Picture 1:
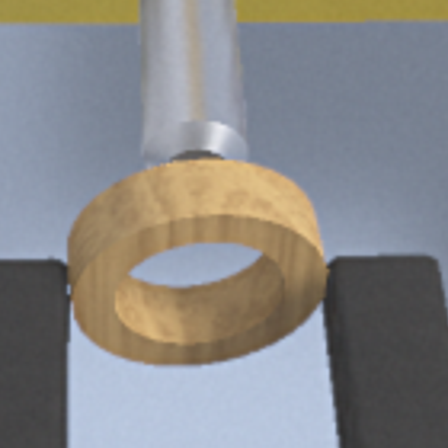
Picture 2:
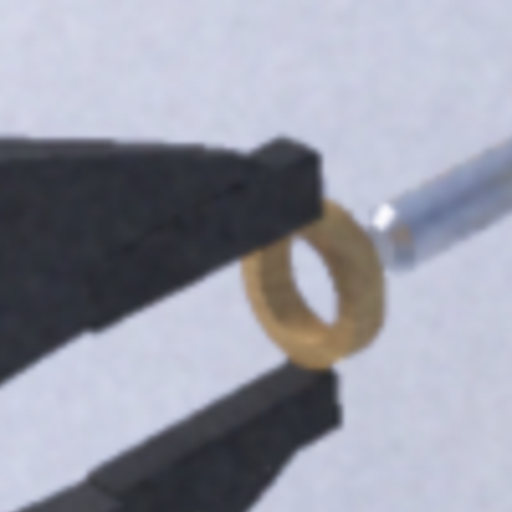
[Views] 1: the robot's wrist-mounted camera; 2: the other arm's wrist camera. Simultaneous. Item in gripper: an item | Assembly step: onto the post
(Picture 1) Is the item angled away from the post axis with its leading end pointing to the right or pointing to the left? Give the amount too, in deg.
5° left
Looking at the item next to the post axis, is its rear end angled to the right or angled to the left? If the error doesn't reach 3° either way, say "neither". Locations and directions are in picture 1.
right
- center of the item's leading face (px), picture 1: (191, 236)
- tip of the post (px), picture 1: (196, 171)
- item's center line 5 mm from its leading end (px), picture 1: (199, 290)
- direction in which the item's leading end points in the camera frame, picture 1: [-0.10, -0.69, 0.71]
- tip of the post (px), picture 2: (379, 246)
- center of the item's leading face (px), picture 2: (330, 273)
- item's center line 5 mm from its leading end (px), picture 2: (298, 287)
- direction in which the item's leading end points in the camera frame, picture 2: [0.74, -0.42, 0.53]
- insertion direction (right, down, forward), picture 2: [0.74, -0.48, 0.47]
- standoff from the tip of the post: 7.3 mm
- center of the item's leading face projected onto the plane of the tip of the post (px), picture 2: (374, 249)
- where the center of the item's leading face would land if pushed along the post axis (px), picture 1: (187, 164)
